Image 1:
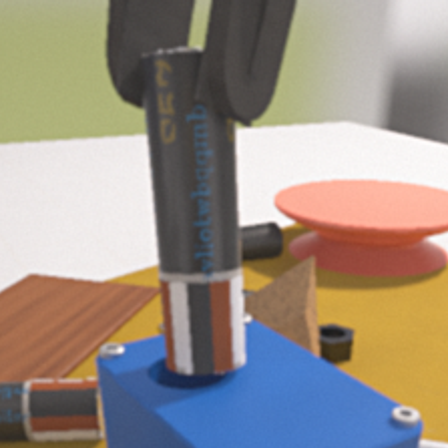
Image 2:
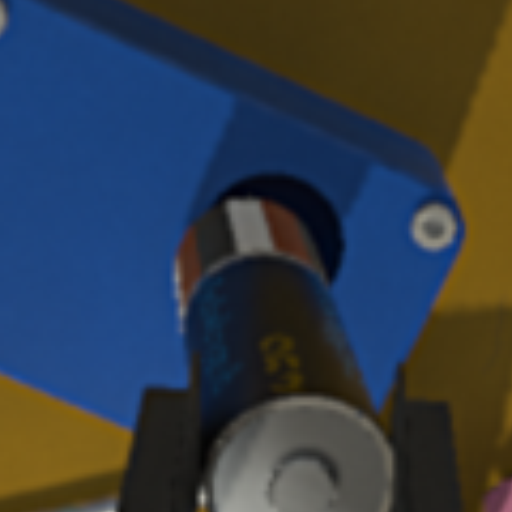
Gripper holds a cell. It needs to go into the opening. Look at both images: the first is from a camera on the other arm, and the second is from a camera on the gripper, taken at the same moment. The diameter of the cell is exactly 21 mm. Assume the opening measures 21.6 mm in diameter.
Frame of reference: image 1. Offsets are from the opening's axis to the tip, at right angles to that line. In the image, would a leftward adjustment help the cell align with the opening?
Yes
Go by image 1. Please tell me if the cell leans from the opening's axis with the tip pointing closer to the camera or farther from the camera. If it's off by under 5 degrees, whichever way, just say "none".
Closer
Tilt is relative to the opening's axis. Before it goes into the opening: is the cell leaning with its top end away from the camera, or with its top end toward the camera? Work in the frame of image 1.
away
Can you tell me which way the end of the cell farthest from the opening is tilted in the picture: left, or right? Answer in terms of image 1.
Left
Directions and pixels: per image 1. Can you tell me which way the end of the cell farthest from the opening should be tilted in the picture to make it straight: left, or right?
Right
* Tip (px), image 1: [205, 363]
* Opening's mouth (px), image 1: [188, 370]
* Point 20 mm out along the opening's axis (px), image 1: [185, 298]
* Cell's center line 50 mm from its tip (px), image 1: [193, 156]
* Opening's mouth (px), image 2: [272, 245]
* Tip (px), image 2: [245, 266]
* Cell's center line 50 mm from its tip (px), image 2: [281, 408]
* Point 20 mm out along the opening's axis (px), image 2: [267, 275]
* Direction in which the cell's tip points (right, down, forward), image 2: [-0.12, -0.43, 0.90]
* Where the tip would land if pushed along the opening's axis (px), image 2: [246, 264]
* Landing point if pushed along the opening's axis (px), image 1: [206, 370]
